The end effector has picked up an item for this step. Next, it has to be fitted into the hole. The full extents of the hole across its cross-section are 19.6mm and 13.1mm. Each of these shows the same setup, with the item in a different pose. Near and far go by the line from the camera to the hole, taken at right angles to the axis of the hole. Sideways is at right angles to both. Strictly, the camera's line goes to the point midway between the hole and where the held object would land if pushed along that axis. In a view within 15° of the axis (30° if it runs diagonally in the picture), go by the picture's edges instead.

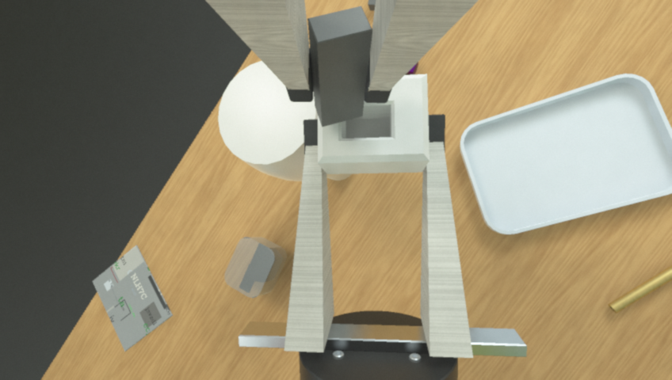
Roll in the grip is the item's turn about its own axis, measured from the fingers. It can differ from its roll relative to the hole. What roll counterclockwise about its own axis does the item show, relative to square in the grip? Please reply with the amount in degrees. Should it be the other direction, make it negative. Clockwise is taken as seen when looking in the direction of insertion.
18
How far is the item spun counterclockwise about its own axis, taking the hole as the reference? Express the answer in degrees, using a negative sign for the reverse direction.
18
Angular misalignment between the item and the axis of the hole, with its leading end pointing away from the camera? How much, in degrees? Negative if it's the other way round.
-14

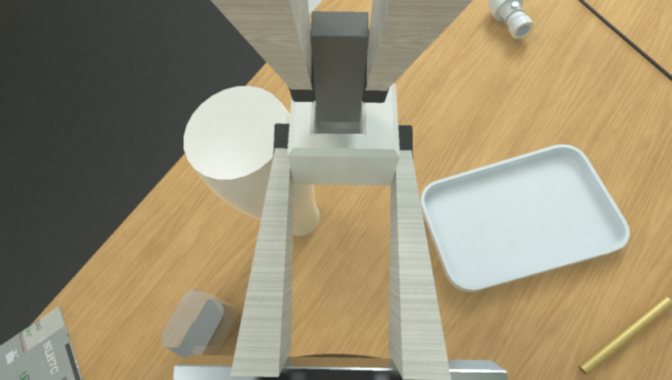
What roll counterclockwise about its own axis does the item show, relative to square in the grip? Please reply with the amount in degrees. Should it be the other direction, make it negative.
0
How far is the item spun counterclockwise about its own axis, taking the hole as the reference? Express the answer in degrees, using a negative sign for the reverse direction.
0
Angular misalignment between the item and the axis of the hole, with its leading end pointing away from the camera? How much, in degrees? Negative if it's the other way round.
0

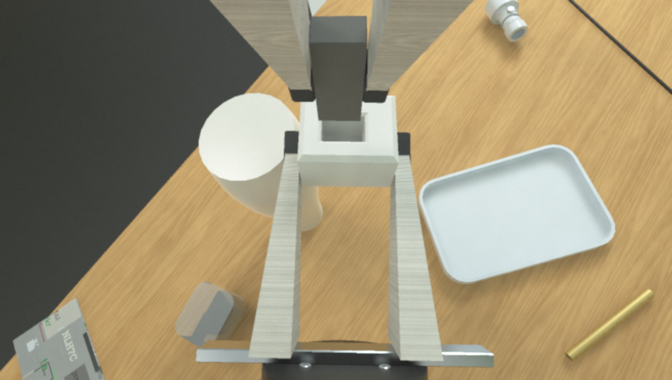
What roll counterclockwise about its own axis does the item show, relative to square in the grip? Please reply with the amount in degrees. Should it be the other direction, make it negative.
0
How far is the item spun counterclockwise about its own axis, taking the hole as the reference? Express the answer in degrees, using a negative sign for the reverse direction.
0
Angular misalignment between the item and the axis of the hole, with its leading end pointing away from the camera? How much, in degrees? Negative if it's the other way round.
3

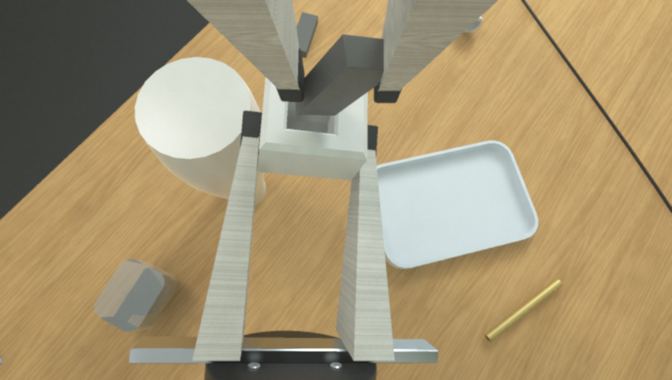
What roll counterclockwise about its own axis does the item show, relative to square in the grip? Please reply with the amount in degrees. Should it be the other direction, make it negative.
9
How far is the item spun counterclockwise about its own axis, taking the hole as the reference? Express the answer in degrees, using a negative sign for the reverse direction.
12
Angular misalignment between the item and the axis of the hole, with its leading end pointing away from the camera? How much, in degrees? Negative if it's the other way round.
4

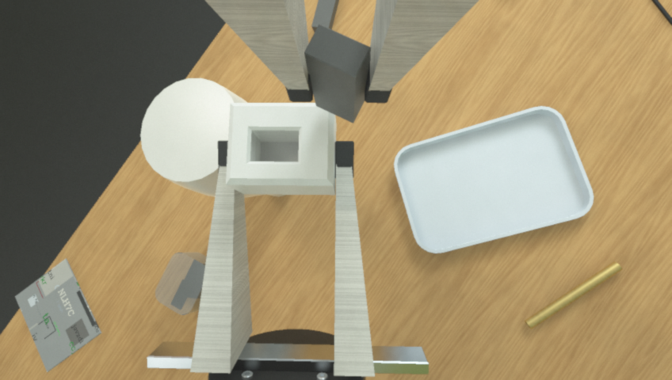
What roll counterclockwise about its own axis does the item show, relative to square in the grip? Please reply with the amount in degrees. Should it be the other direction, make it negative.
-25
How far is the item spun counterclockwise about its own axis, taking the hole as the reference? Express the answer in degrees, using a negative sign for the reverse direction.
-26
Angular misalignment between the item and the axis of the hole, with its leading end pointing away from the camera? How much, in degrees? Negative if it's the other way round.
1

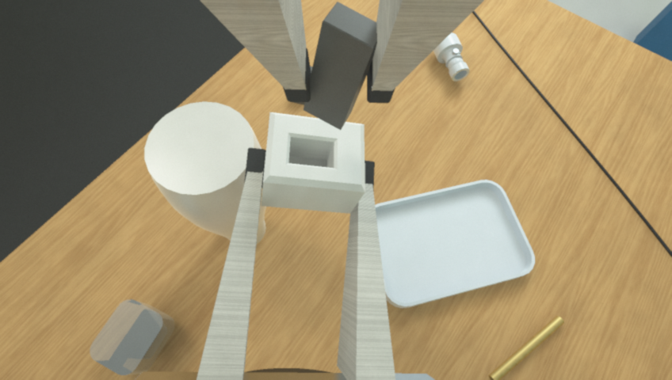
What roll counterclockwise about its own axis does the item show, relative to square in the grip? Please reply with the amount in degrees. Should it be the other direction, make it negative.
-25
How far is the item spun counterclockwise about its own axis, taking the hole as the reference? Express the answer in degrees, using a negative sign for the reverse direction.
-25
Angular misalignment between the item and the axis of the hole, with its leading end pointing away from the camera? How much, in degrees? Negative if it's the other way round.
0

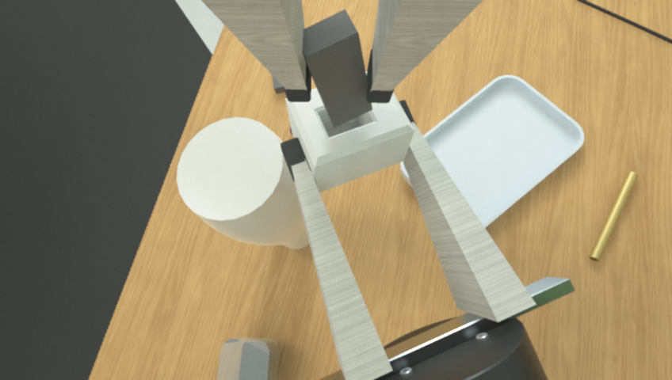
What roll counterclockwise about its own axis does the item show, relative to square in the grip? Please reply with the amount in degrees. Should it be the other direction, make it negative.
24
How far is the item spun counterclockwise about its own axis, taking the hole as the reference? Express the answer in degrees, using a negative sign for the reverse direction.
0
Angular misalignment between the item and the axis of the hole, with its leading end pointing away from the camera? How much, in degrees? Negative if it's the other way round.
6

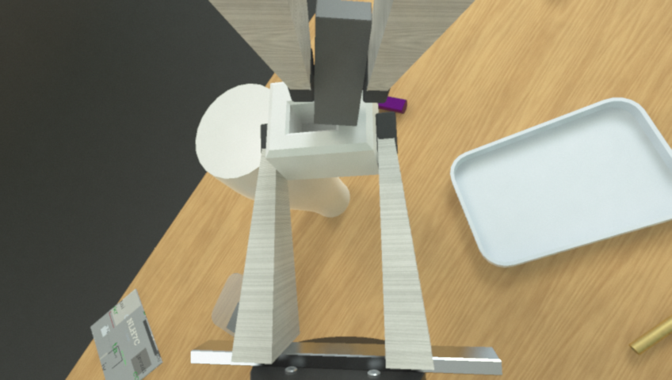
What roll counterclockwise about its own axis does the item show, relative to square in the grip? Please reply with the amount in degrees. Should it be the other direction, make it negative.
-1
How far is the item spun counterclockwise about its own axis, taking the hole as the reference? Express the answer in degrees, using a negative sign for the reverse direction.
0
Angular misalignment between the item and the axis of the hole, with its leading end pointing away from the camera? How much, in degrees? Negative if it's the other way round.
-9
